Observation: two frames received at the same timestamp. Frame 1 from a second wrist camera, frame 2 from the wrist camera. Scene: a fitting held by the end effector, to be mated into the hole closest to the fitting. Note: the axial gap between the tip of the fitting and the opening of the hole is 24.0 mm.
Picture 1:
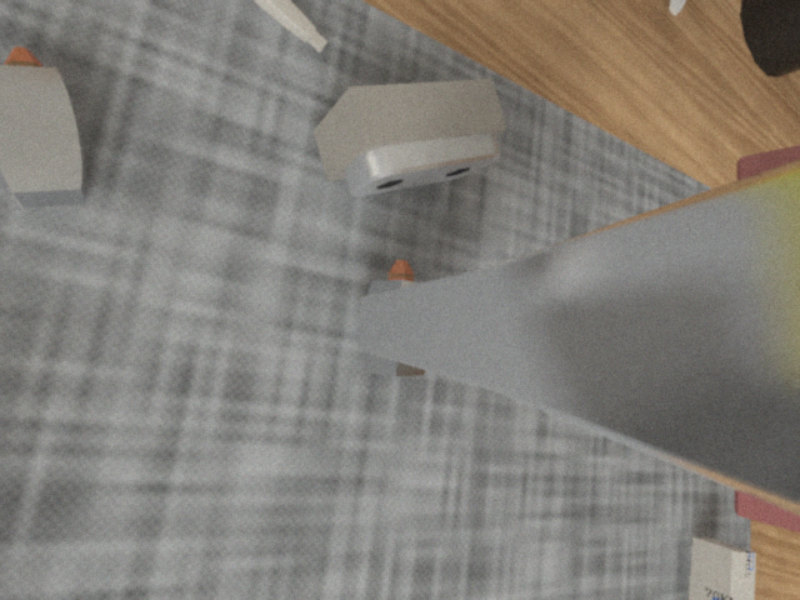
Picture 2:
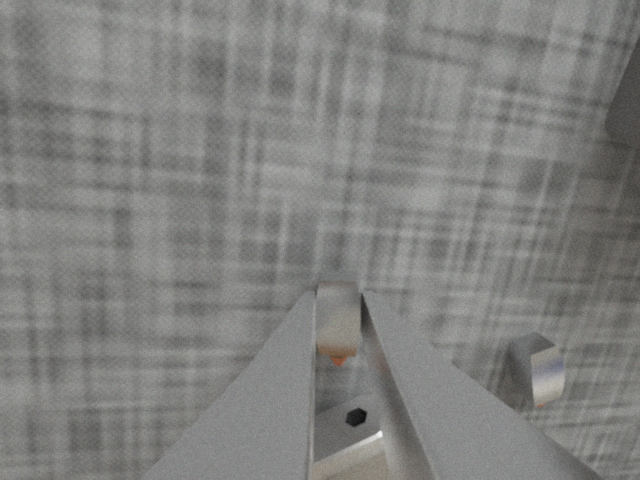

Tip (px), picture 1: [401, 260]
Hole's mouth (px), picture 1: [389, 184]
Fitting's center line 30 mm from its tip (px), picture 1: [396, 354]
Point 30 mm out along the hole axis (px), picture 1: [416, 275]
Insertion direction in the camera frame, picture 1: [-0.28, -0.96, -0.05]
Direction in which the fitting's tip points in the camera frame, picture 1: [0.06, -1.00, 0.07]
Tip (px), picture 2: [338, 364]
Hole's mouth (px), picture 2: [356, 417]
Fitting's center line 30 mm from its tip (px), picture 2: [339, 291]
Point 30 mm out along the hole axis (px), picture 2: [332, 359]
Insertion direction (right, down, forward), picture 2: [0.33, 0.88, 0.33]
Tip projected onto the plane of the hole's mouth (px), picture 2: [356, 409]
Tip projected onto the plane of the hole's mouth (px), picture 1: [380, 188]
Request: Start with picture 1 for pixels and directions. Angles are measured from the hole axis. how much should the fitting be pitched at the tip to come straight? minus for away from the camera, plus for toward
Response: +8°
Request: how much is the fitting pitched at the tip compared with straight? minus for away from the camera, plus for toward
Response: -8°
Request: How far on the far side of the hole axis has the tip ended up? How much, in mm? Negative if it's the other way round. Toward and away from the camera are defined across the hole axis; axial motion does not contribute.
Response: +2.4
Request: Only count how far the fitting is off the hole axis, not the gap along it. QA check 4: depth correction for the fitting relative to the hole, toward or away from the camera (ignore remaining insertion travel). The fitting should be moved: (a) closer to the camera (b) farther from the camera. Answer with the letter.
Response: a
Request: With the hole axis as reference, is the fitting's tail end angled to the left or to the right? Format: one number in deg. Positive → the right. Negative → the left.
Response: -19
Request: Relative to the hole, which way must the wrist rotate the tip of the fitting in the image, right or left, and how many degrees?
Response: Left, 19 degrees
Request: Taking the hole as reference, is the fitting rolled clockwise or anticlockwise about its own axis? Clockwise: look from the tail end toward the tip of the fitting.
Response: Clockwise
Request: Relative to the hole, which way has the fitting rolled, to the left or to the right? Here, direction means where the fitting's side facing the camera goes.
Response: Right
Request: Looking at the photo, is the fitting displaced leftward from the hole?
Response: Yes
